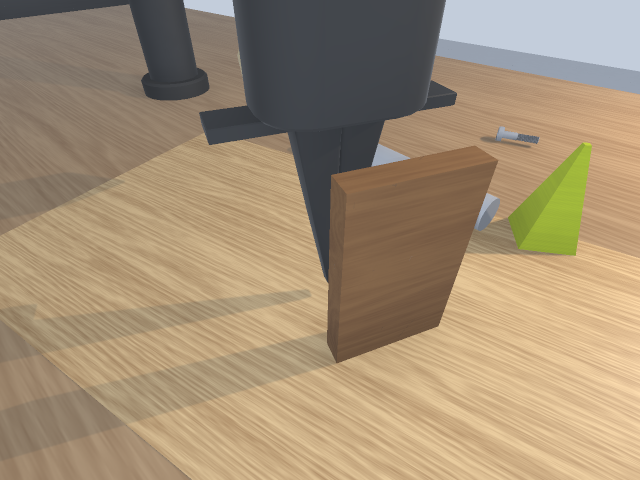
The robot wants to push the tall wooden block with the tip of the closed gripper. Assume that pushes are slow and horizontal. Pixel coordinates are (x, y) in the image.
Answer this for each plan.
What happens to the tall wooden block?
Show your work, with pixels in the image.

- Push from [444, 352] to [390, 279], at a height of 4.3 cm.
Center of mass: [397, 268]
The push is 4.3 cm up, and the edge of the base is 0.7 cm past the center of mass.
Tipping takes table friction over about 0.2, and most tables have more.
Answer: It starts to tip over.
